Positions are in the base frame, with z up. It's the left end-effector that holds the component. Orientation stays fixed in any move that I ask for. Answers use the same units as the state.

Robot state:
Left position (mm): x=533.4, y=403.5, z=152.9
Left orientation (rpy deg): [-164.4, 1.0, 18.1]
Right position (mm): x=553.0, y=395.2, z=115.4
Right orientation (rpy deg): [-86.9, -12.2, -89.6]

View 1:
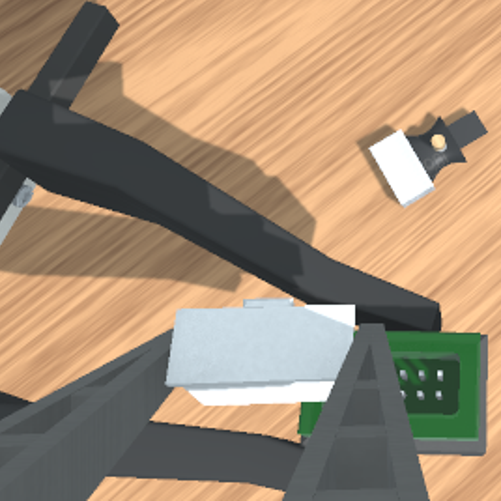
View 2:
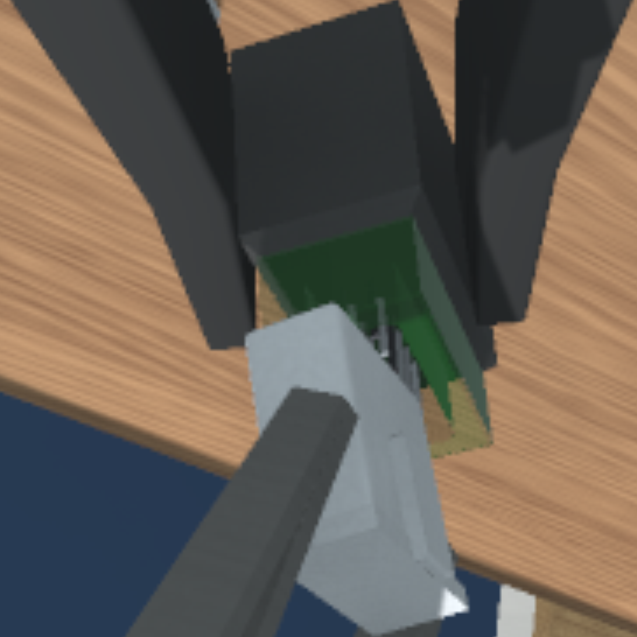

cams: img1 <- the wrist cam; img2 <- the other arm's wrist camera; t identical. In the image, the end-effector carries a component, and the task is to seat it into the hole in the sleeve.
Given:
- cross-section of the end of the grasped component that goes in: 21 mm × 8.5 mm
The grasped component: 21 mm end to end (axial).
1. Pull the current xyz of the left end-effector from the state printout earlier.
x=533.4, y=403.5, z=152.9
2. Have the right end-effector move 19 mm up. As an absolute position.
x=553.0, y=395.2, z=134.4
